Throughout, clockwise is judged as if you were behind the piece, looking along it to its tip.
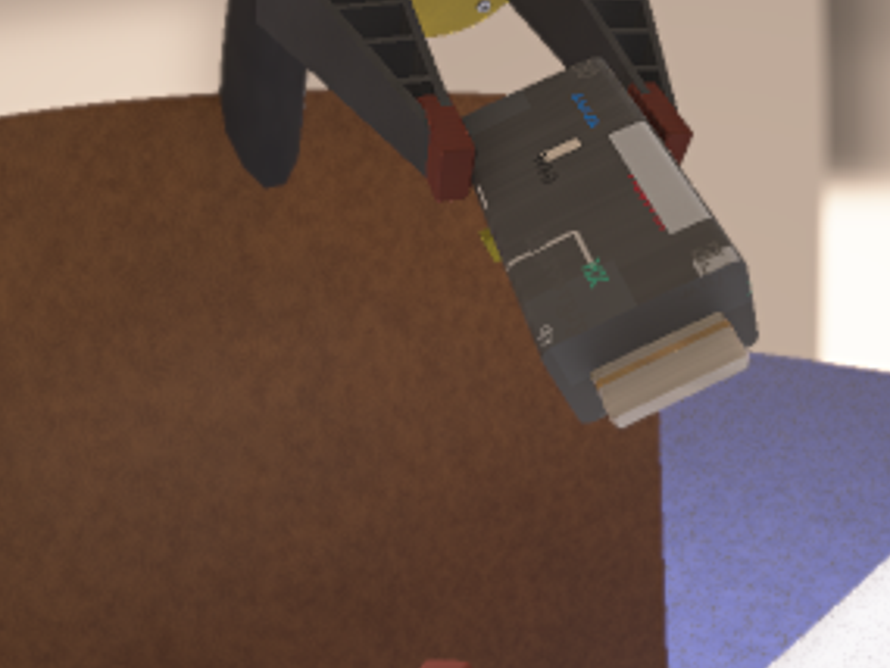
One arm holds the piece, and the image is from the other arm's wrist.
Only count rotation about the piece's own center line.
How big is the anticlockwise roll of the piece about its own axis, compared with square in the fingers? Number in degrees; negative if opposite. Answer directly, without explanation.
-28.1

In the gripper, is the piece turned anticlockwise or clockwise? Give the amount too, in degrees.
28.1° clockwise
